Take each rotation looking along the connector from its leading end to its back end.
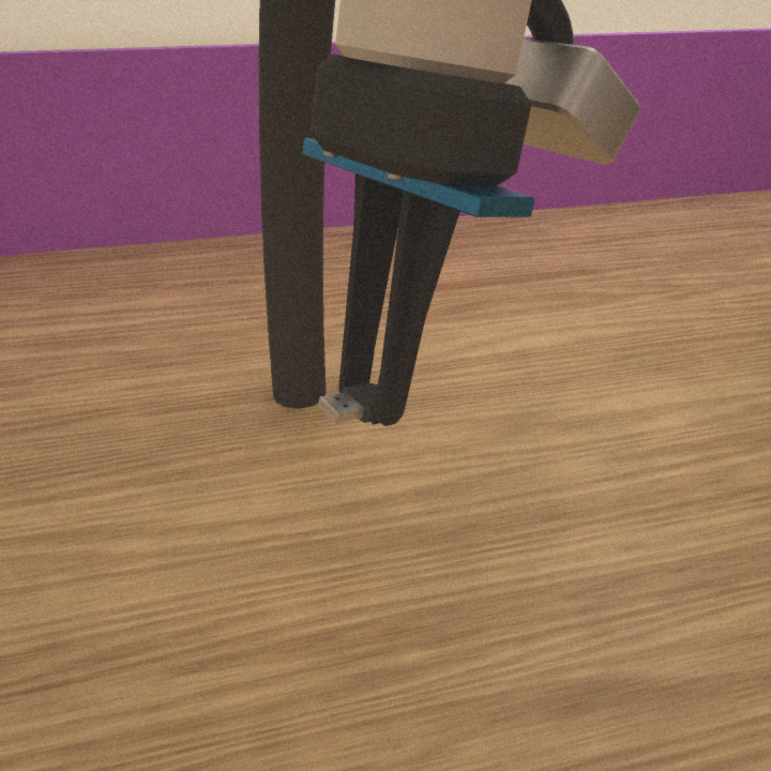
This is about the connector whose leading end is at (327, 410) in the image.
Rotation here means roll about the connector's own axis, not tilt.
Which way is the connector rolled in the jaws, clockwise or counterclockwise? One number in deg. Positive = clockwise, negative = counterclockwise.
5.5
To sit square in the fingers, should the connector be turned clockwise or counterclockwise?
Counterclockwise
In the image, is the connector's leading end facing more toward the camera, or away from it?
Toward
